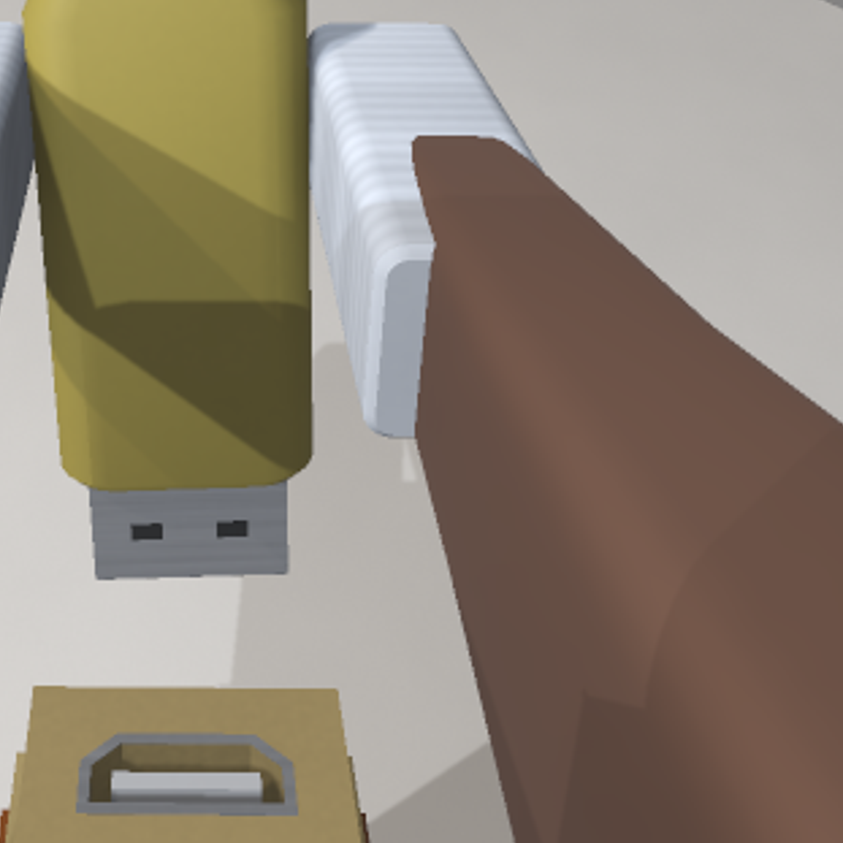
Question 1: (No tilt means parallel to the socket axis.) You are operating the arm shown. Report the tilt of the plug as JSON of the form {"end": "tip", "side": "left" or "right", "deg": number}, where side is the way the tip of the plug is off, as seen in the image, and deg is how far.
{"end": "tip", "side": "right", "deg": 3}

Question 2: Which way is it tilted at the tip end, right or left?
right

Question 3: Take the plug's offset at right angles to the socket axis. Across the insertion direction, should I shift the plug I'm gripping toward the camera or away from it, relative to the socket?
I should shift it toward the camera.

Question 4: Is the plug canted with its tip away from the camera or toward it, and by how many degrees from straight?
Tip toward the camera, 4°

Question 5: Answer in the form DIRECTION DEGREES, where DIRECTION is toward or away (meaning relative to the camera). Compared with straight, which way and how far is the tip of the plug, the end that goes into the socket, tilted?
toward 4
